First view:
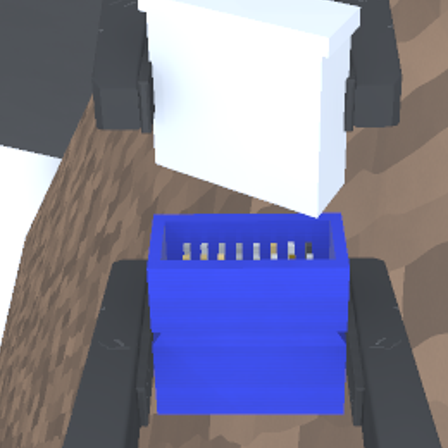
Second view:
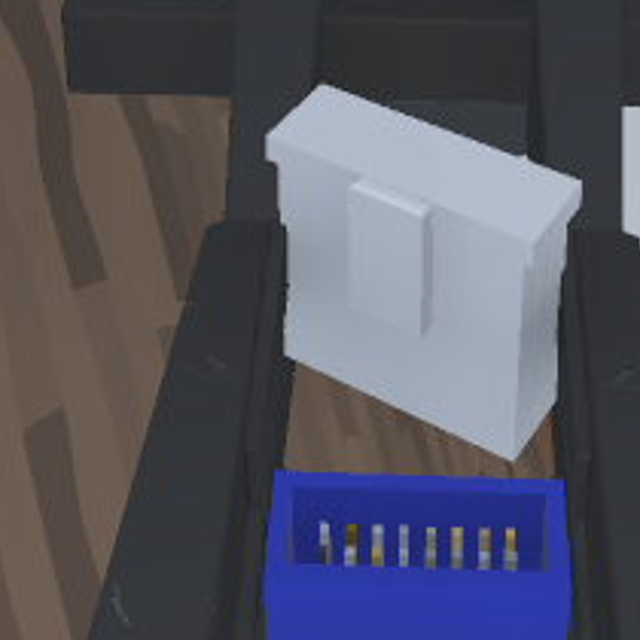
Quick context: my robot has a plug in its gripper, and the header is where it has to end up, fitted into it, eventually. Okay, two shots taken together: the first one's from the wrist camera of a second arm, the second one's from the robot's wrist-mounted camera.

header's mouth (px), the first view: (247, 239)
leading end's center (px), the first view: (248, 175)
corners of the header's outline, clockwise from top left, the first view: (164, 221), (330, 220), (335, 259), (160, 260)
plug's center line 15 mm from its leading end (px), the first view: (246, 49)
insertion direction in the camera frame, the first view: [0.03, 0.90, 0.43]
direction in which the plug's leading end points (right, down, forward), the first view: [0.03, 0.90, 0.44]
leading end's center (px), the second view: (418, 380)
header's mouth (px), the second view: (417, 528)
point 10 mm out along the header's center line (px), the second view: (419, 433)
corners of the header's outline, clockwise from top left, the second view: (291, 486), (545, 494), (550, 572), (284, 563)
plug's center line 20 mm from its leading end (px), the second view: (421, 164)
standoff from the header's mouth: 11.4 mm
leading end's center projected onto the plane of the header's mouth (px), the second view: (416, 487)
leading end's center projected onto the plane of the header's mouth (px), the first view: (249, 261)
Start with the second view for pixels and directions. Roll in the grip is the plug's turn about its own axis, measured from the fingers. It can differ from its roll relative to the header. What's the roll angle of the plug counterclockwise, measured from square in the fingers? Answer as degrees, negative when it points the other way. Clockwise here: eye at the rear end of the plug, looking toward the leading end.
-30
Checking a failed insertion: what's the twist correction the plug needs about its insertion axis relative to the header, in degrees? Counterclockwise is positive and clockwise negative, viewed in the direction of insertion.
30°
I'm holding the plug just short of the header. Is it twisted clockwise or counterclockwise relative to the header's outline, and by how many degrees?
Clockwise, 30 degrees.
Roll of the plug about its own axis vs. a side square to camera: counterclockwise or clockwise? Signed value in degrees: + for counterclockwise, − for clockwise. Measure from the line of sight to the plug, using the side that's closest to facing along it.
-30
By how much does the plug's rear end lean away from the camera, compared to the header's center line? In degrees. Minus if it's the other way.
1
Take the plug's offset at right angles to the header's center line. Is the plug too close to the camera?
No.
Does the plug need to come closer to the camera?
Yes.
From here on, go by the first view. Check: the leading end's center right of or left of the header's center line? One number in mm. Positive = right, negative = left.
0.2
